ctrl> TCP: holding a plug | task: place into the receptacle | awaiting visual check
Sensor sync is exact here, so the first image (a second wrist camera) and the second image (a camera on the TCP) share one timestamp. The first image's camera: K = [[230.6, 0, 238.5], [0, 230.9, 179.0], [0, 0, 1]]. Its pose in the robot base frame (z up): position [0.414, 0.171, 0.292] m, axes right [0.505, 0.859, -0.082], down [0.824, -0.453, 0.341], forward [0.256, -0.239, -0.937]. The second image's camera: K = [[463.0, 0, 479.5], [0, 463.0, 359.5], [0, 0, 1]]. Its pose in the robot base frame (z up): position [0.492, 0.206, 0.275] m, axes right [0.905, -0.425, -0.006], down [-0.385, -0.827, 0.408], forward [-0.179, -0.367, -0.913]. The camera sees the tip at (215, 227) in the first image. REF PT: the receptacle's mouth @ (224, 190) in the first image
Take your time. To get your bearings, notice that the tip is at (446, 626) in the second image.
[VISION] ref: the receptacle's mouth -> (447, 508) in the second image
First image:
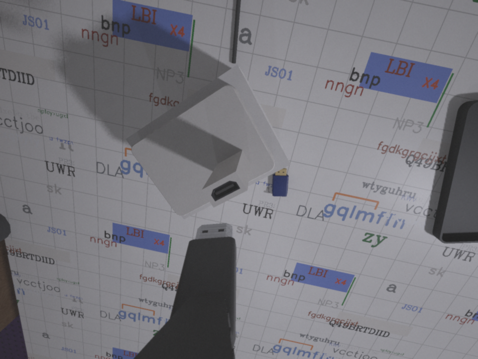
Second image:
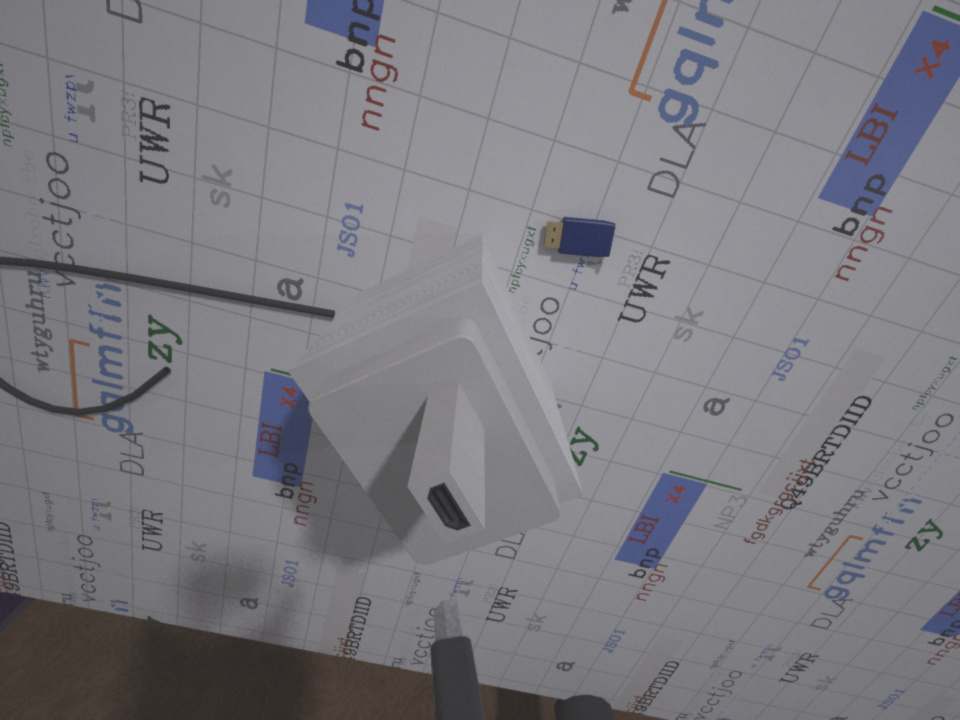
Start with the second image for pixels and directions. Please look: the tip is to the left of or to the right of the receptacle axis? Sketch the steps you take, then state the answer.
Tip at (446, 626), receptacle at (447, 508)
Gap along the axis ≈ 34.0 mm
Pushed straight in, it lands at (455, 506)
Its miss has a component of 8.0 px to the right
Scale that way ≈ 3.77 px/mm
Offset = 8.0 / 3.77 = 2.1 mm
So: Right

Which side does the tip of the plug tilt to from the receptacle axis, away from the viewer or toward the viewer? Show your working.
Tip at (446, 626)
10 mm back along its center line: (452, 675)
If it were straight, that would be at (441, 678)
The difference has a component of 3.0 px toward the viewer
At about 3.56 px/mm, that's 3.0 / 3.56 = 0.8 mm
Its tail end leans asin(0.8 / 10) = 5° that way, so its tip points away from the viewer
So: Away

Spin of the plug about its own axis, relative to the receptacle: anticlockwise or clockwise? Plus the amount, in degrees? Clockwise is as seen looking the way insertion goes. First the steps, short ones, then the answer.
Across its tip, its midline runs from (434, 627) to (457, 624)
Matched to the receptacle, that would run from (435, 631) to (456, 620)
So it's rolled about 25° clockwise
So: 25° clockwise

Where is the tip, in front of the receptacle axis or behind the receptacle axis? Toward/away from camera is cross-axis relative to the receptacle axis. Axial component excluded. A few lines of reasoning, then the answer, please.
The second image: tip at (446, 626), receptacle at (447, 508)
The first image: tip at (215, 227), receptacle at (224, 190)
Let g be the gap along the axis, d the offset away from the second image's camera, and s the offset to the right in the second image
s ≈ 2.1 mm
In the second image it looks 22.0 mm out along the axis: 0.67 g + 0.74 d - 0.01 s = 22.0
In the first image it looks 1.7 mm across the axis (right is positive): -0.94 d + 0.34 s = 1.7
Solving: g = 34.0 mm, d = -1.0 mm
So: In front

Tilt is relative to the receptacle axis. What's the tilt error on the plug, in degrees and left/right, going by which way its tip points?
10° left

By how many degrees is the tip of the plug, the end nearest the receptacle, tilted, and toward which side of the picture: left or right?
10° to the left
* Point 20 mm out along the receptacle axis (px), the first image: (218, 207)
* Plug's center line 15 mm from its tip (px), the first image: (211, 257)
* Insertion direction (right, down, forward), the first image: [0.08, -0.34, 0.94]
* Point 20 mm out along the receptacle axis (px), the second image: (440, 570)
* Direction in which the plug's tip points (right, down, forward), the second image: [-0.18, -0.34, 0.92]
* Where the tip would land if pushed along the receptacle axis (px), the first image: (226, 193)

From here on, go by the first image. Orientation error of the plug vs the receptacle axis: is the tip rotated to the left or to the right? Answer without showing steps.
Left
